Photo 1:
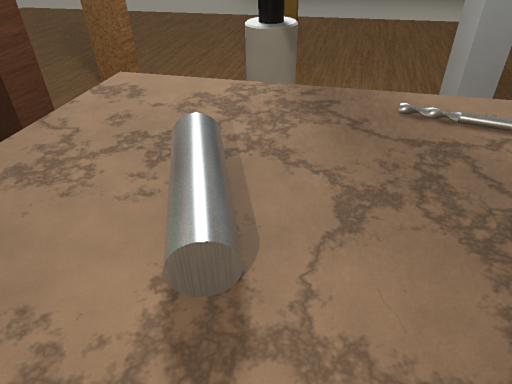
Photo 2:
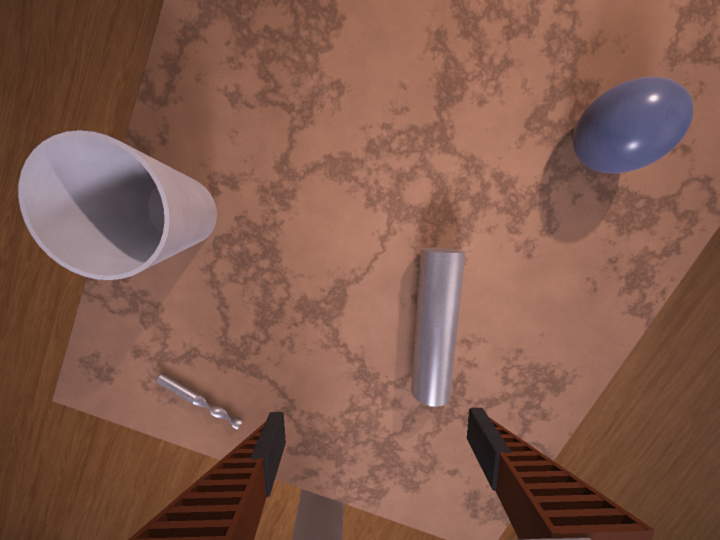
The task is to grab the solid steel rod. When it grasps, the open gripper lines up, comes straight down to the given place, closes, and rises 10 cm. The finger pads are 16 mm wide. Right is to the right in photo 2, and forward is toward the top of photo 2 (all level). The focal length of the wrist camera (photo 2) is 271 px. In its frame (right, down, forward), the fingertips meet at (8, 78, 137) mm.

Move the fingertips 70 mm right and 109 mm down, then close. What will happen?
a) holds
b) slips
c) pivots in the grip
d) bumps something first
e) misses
b

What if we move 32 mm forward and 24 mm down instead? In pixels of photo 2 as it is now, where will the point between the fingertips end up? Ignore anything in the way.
(374, 345)

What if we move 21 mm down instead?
(373, 398)

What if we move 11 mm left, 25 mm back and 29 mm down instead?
(355, 425)

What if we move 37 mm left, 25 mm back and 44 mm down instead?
(317, 408)

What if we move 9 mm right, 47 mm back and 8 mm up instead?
(395, 516)

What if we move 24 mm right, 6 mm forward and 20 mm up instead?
(435, 448)

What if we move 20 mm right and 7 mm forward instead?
(417, 412)

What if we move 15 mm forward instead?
(377, 398)
